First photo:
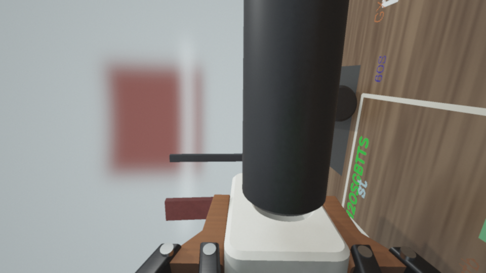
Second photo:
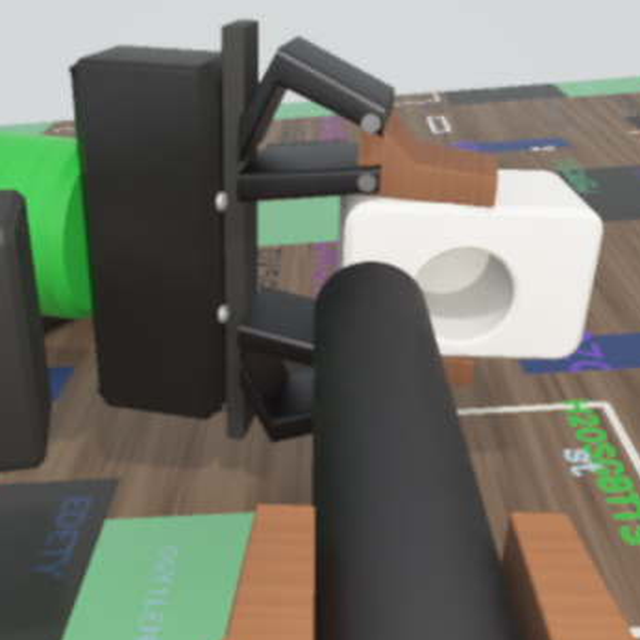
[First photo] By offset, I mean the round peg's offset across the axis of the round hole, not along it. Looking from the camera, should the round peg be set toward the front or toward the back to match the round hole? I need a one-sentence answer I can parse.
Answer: It should be set toward the back.
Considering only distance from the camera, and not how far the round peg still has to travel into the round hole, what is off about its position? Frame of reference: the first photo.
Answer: It is too close to the camera
